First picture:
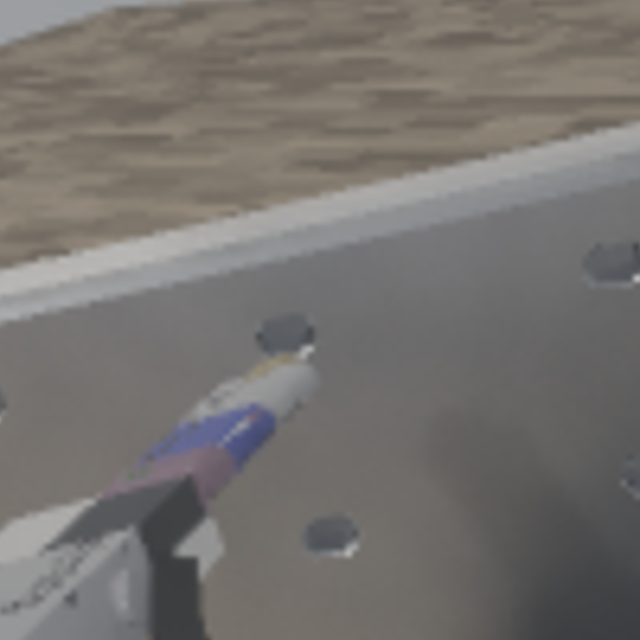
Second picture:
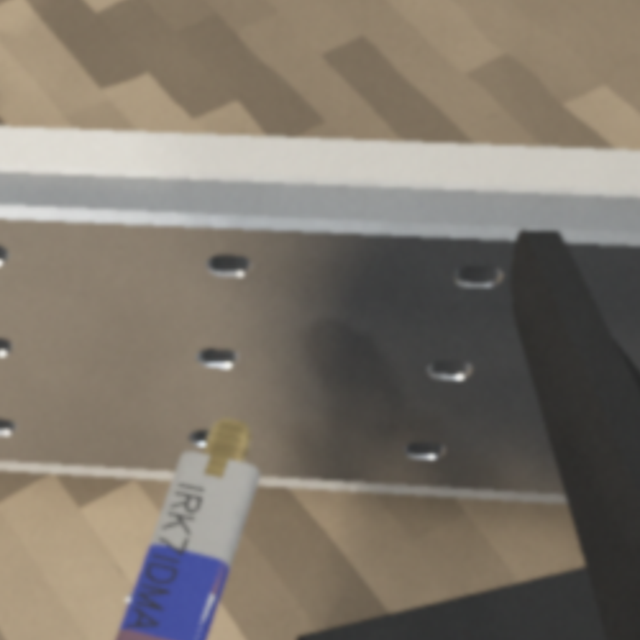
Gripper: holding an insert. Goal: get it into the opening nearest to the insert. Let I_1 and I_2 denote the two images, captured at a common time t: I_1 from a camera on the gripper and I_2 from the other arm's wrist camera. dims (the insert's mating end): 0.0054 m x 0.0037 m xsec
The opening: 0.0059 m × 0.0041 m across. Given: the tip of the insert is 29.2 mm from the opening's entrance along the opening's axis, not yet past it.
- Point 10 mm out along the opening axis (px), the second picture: (229, 323)
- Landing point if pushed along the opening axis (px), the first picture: (276, 298)
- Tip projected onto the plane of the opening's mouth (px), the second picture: (231, 246)
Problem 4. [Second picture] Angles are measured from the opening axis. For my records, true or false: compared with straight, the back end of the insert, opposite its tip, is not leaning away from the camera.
True
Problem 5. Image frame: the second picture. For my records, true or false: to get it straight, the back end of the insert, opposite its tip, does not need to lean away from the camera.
False
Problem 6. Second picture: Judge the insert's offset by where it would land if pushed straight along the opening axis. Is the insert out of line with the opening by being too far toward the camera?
Yes
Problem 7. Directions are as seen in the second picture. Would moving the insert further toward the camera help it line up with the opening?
No
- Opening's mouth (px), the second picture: (228, 265)
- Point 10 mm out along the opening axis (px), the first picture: (288, 361)
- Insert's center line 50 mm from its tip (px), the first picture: (109, 542)
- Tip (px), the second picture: (234, 426)
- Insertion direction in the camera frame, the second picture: [0.10, -0.75, 0.65]
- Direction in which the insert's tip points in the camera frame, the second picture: [0.38, -0.67, 0.64]
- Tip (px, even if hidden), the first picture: (285, 372)
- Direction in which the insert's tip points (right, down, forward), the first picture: [0.45, -0.29, 0.85]
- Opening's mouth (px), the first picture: (285, 337)
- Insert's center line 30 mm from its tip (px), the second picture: (165, 624)
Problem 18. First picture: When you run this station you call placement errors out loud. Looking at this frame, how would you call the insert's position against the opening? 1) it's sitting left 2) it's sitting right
1
